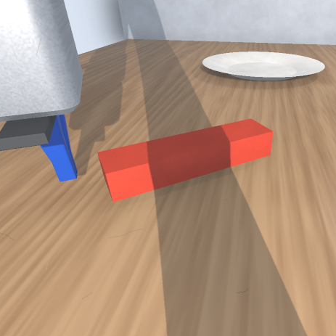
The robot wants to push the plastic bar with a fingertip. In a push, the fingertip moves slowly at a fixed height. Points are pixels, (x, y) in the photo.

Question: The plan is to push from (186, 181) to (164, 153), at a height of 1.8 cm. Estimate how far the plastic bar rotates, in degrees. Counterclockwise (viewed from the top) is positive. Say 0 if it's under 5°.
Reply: -20

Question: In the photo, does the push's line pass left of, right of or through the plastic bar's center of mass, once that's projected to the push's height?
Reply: Left of it

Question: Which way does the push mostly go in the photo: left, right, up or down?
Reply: up
